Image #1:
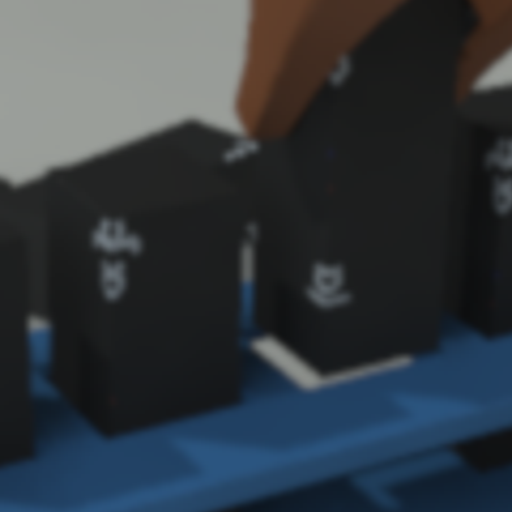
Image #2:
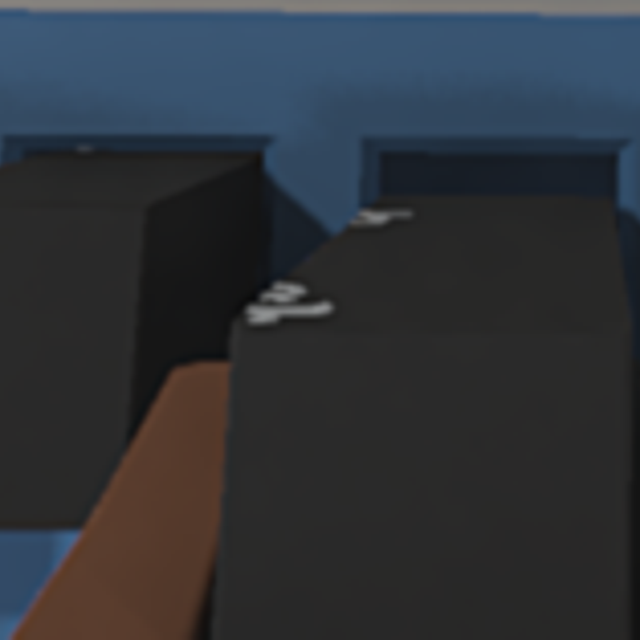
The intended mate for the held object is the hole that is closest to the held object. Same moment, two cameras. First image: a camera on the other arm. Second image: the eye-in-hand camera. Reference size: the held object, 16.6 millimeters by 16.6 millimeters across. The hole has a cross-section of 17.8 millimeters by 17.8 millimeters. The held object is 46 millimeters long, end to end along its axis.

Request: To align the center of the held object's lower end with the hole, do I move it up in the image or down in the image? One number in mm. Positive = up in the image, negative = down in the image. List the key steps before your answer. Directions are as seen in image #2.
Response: Tip at [493, 319], hole at [495, 283]
Gap along the axis ≈ 0.7 mm
Pushed straight in, it lands at [494, 317]
Its miss has a component of 33.6 px down in the image
Scale that way ≈ 14.97 px/mm
Offset = 33.6 / 14.97 = 2.2 mm
So: 2.2
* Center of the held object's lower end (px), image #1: [343, 338]
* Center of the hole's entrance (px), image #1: [333, 336]
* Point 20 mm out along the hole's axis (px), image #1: [340, 186]
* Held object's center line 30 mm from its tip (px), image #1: [355, 107]
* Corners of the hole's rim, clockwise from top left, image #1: [234, 322], [355, 293], [434, 350], [309, 382]
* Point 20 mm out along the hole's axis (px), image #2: [474, 343]
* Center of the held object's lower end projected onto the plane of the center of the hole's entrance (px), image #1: [343, 343]
